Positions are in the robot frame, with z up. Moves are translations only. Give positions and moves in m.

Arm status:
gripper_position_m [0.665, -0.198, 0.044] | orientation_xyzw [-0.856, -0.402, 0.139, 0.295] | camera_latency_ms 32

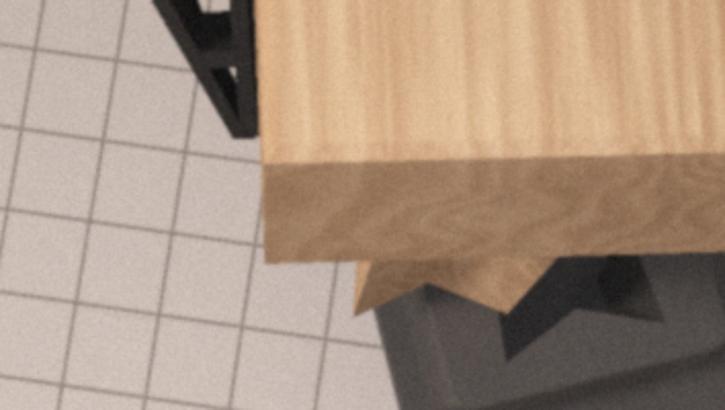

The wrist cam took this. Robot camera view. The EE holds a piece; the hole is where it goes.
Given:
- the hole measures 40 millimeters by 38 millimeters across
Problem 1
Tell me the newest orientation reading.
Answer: [-0.856, -0.402, 0.139, 0.295]
